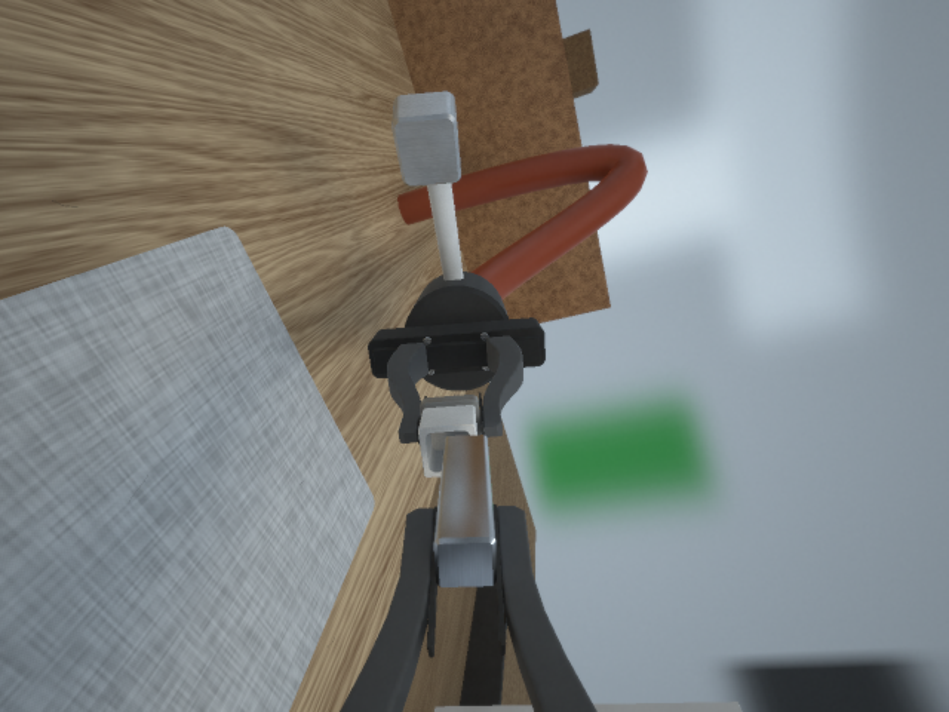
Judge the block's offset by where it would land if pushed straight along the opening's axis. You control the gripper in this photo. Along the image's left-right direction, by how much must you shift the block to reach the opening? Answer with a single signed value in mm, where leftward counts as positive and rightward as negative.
+6.0 mm
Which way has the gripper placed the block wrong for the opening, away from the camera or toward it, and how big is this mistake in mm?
Toward the camera, 5.8 mm.
